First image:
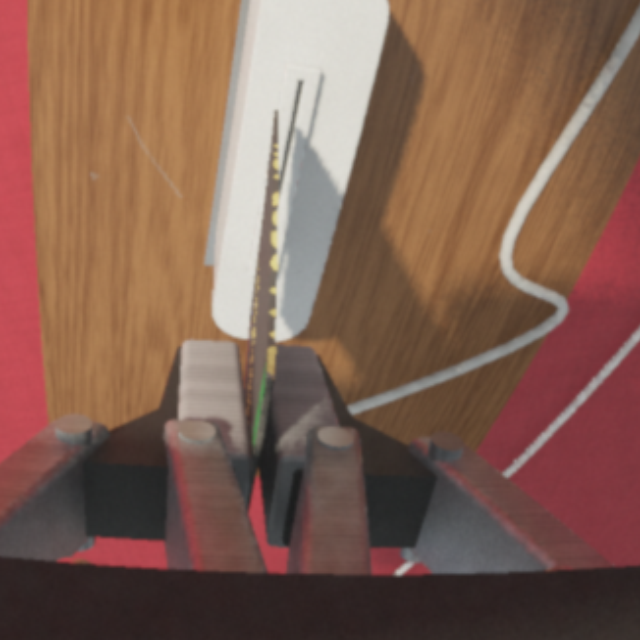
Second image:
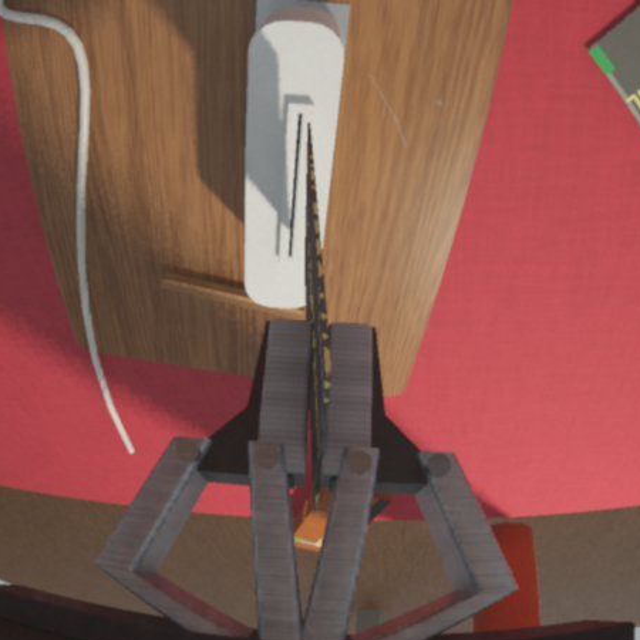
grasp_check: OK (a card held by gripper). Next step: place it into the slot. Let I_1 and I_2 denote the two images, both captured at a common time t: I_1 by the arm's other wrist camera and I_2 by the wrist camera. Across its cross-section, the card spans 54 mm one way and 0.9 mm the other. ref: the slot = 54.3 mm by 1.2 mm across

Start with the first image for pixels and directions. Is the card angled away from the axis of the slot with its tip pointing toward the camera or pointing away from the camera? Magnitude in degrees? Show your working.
Tip at (263, 218)
50 mm back along its center line: (255, 356)
If it were straight, that would be at (270, 375)
The difference has a component of 18.1 px toward the camera
At about 4.04 px/mm, that's 18.1 / 4.04 = 4.5 mm
Its tail end leans asin(4.5 / 50) = 5° that way, so its tip points away from the camera
Answer: 5° away

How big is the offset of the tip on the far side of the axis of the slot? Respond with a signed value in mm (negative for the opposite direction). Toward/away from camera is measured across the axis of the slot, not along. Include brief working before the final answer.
The first image: tip at (263, 218), slot at (281, 183)
The second image: tip at (306, 202), slot at (294, 190)
Let g be the gap along the axis, d the offset away from the first image's camera, and s the offset to the right in the first image
s ≈ -4.9 mm
In the first image it looks 7.9 mm out along the axis: 0.5 g + 0.86 d + 0.02 s = 7.9
In the second image it looks 3.2 mm out along the axis: 0.46 g - 0.85 d + 0.24 s = 3.2
Solving: g = 12.9 mm, d = 1.8 mm
Answer: 1.8

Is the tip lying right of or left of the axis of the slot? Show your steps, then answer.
Tip at (263, 218), slot at (281, 183)
Gap along the axis ≈ 12.8 mm
Pushed straight in, it lands at (261, 190)
Its miss has a component of 20.2 px left
Scale that way ≈ 4.1 px/mm
Offset = 20.2 / 4.1 = 4.9 mm
Answer: left

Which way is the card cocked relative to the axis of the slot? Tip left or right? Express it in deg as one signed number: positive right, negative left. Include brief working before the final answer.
Tip at (263, 218)
50 mm back along its center line: (255, 356)
If it were straight, that would be at (270, 375)
The difference has a component of 13.6 px left
At about 5.74 px/mm, that's 13.6 / 5.74 = 2.4 mm
Its tail end leans asin(2.4 / 50) = 3° that way, so its tip points right
Answer: 3

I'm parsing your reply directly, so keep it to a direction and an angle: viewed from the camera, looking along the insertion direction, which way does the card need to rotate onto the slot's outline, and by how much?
clockwise 3°
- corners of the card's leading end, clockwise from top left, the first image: (273, 115), (277, 115), (254, 308), (250, 307)
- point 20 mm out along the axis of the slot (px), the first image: (286, 228)
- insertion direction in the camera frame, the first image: [0.07, -0.73, 0.67]
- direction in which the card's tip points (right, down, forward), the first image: [0.13, -0.67, 0.73]
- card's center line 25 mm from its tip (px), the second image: (309, 253)
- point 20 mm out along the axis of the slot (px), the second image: (290, 221)
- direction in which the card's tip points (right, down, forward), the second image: [-0.03, -0.76, 0.65]
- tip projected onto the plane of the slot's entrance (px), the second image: (308, 183)

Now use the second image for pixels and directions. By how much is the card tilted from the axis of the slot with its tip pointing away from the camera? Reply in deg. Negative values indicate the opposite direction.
-4
